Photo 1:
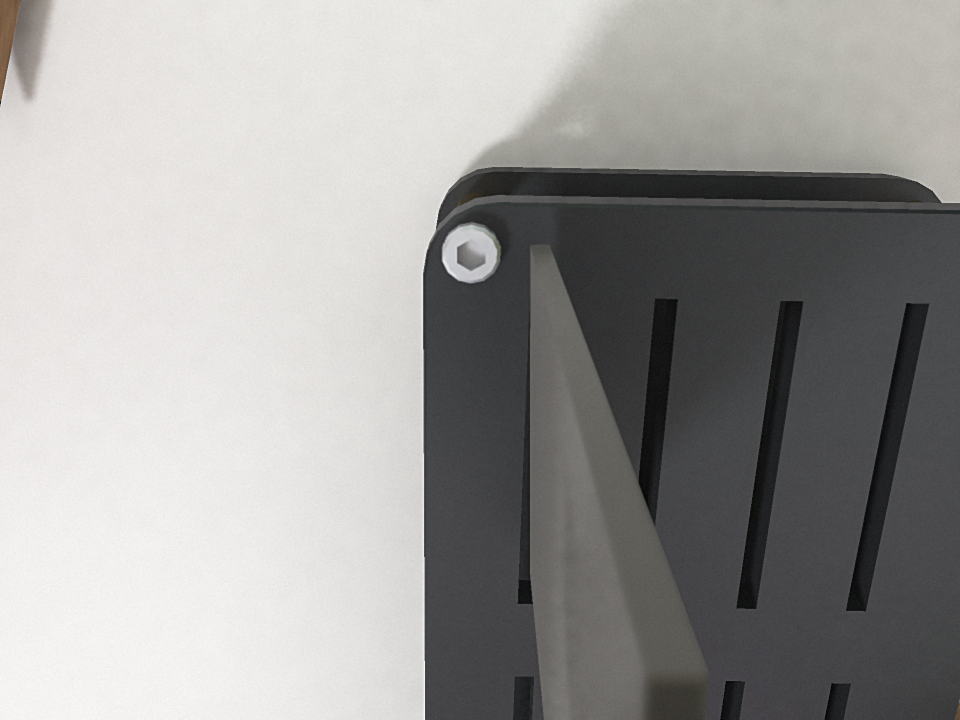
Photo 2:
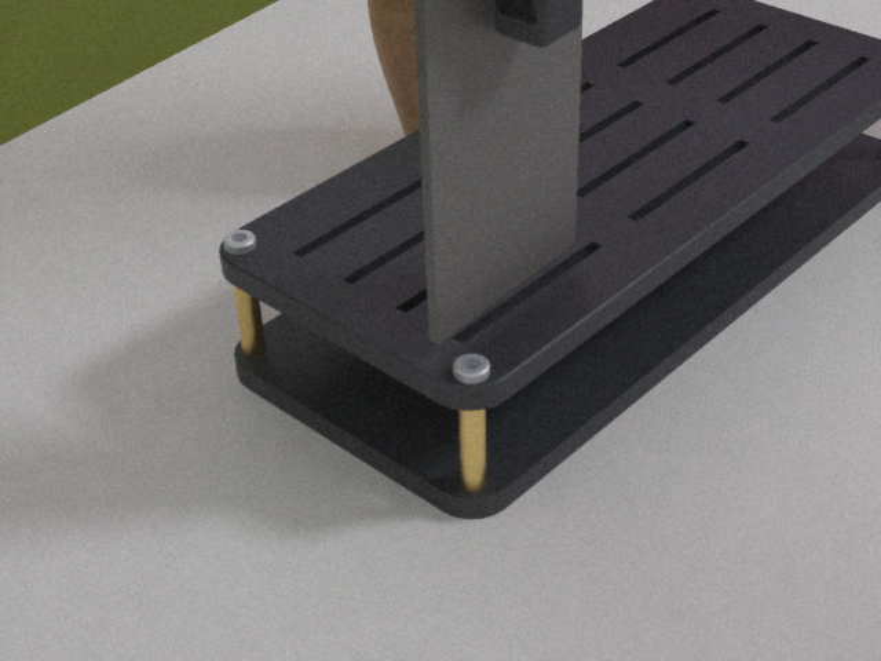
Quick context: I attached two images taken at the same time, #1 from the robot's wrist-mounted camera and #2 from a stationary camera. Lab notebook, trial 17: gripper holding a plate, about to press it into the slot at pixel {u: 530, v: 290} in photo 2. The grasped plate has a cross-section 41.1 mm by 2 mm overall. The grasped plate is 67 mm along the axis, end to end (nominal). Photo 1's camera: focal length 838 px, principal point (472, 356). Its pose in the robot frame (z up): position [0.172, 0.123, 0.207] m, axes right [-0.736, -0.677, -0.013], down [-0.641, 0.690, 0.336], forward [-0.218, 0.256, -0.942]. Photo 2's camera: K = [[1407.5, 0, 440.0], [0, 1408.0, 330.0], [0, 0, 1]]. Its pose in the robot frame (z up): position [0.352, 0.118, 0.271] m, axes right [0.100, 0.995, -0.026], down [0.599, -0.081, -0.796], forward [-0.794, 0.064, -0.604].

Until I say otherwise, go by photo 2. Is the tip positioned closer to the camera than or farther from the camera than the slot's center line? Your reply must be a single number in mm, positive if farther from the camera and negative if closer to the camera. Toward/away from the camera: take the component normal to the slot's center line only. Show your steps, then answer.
Photo 2: tip at (505, 290), slot at (530, 290)
Photo 1: tip at (538, 420), slot at (534, 460)
Let g be the gap along the axis, d the offset away from photo 2's camera, and s the offset to the right in photo 2
s ≈ -4.6 mm
In photo 2 it looks -0.1 mm out along the axis: 0.81 g + 0.58 d + 0.01 s = -0.1
In photo 1 it looks 1.1 mm across the axis (right is positive): 0.52 d - 0.86 s = 1.1
Solving: g = 3.9 mm, d = -5.5 mm
Final answer: -5.5
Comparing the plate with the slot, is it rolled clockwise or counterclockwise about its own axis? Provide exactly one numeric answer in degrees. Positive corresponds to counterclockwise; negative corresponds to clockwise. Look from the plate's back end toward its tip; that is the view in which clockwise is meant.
2
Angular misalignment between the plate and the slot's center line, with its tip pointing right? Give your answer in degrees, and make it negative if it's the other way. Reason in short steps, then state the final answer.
Tip at (505, 290)
50 mm back along its center line: (504, 42)
If it were straight, that would be at (506, 42)
The difference has a component of 1.7 px left
At about 6.09 px/mm, that's 1.7 / 6.09 = 0.3 mm
Its back end leans asin(0.3 / 50) = 0° that way
Final answer: 0
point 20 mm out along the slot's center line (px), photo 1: (545, 551)
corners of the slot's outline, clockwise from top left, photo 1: (529, 296), (552, 296), (537, 604), (517, 603)
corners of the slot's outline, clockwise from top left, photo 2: (451, 337), (591, 241), (602, 246), (462, 343)
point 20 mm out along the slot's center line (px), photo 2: (531, 200)
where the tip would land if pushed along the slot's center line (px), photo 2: (505, 306)
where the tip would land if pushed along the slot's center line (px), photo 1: (536, 407)
